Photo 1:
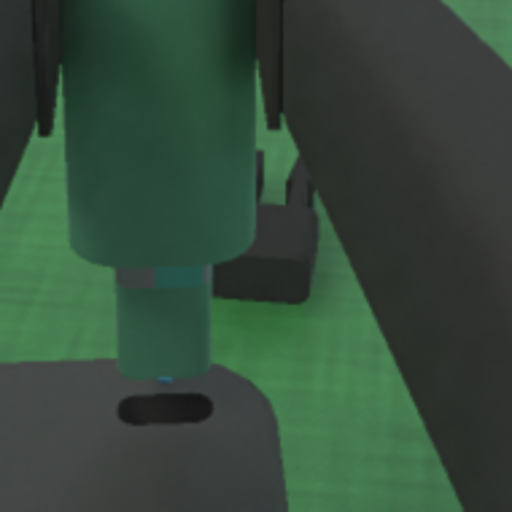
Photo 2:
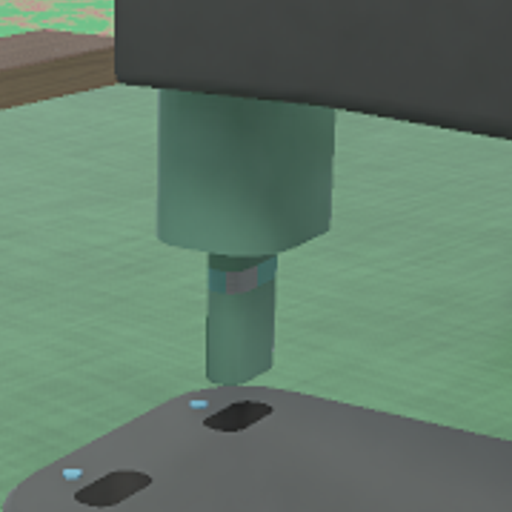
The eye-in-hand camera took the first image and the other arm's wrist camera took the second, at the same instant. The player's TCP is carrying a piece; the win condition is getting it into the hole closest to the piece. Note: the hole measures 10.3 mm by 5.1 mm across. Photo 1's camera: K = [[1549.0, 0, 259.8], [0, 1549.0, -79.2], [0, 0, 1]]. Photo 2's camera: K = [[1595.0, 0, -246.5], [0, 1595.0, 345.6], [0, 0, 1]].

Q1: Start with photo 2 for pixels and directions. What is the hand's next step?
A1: It's lined up and straight, so guide it straight in.

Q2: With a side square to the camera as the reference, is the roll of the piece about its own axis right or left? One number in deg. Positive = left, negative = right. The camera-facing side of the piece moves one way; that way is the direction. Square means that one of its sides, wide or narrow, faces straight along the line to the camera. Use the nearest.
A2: +30
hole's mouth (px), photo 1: [165, 408]
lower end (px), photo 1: [164, 365]
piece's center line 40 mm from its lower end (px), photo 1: [158, 16]
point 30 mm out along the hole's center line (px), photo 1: [160, 158]
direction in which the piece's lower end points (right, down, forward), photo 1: [-0.01, 0.94, 0.34]
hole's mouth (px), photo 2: [238, 416]
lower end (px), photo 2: [239, 372]
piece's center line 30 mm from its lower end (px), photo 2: [246, 117]
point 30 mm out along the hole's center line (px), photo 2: [245, 166]
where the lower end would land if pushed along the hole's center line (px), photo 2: [238, 416]
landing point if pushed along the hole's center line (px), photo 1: [165, 408]
